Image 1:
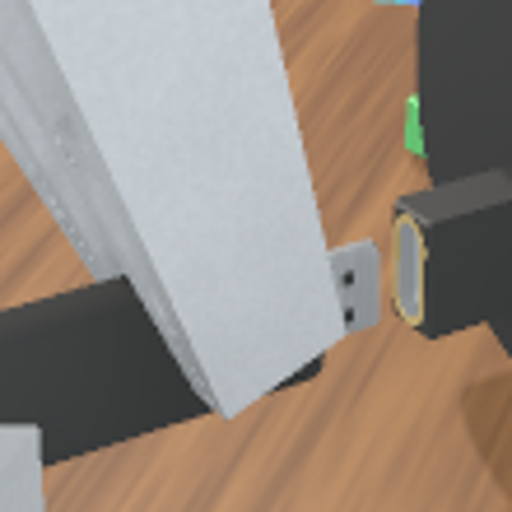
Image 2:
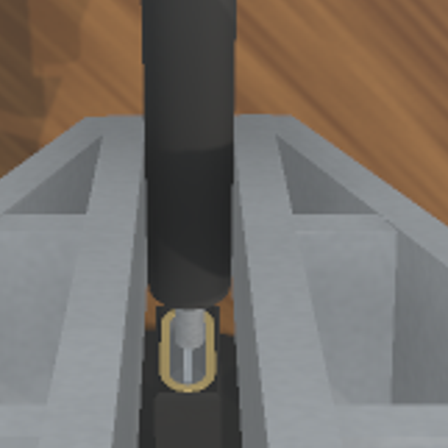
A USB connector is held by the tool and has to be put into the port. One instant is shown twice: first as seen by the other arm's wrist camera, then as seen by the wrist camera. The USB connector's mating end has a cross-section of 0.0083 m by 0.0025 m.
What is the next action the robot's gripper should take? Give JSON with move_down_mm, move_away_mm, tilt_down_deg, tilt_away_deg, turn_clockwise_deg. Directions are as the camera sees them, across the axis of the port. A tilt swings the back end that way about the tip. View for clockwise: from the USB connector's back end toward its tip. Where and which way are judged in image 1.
{"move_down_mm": 0.0, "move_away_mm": -0.2, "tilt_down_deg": 0, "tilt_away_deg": 0, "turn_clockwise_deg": 0}
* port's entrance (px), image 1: (409, 270)
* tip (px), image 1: (373, 281)
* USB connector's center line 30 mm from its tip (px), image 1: (61, 378)
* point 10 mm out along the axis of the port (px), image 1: (312, 300)
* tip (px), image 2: (189, 317)
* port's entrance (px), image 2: (187, 348)
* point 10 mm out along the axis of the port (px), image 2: (187, 264)
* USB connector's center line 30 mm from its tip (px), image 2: (188, 30)
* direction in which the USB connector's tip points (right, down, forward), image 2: [0.02, 0.78, 0.63]
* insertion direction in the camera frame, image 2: [0.02, 0.78, 0.63]
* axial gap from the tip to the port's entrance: 3.7 mm
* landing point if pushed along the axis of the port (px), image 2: (189, 347)
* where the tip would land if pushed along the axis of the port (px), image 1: (408, 270)
